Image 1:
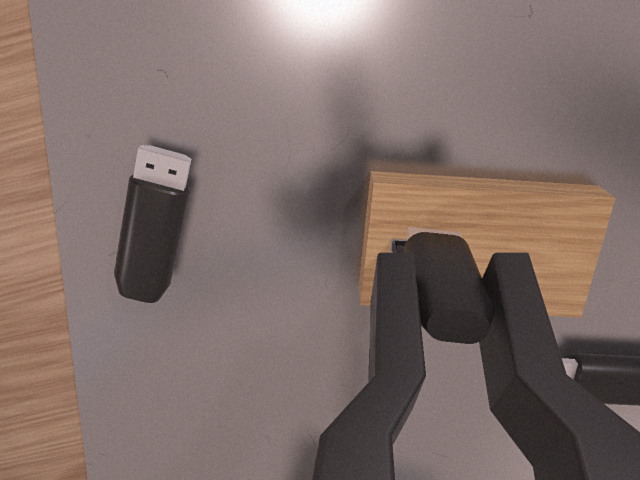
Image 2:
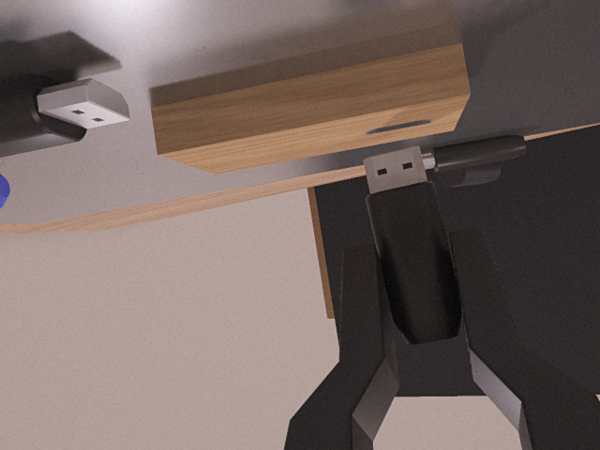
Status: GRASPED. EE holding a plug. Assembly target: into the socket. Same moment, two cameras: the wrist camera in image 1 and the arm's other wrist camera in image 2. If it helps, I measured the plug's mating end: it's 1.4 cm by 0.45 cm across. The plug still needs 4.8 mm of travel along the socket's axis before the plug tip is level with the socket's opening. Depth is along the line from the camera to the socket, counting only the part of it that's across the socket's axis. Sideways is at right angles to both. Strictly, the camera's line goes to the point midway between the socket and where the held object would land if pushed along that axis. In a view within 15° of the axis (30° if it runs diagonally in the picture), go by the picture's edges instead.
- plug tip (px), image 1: [432, 236]
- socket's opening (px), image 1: [417, 250]
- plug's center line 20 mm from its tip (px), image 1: [441, 269]
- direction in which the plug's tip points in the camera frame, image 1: [0.06, -0.40, 0.92]
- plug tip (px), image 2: [390, 153]
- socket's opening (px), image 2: [398, 126]
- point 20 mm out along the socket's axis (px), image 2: [412, 211]
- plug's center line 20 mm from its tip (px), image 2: [409, 232]
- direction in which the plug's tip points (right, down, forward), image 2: [-0.21, -0.98, 0.05]
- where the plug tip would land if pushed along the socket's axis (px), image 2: [387, 133]
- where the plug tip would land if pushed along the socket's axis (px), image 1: [429, 229]
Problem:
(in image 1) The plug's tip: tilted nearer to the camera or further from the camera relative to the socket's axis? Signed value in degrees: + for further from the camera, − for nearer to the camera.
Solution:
2
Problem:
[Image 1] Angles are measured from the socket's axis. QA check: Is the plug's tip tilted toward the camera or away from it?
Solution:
The tip is tilted 2° away from the camera.
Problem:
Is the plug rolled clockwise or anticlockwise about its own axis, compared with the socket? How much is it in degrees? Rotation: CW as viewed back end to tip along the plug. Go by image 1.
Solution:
1° clockwise
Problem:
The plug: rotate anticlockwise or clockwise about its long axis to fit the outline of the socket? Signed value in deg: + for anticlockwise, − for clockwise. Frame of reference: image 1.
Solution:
1
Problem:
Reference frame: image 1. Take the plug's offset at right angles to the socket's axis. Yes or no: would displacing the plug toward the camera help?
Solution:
No
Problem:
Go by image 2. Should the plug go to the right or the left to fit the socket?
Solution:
It should go to the right.
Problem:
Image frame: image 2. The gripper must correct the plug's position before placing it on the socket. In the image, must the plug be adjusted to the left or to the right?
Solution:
To the right
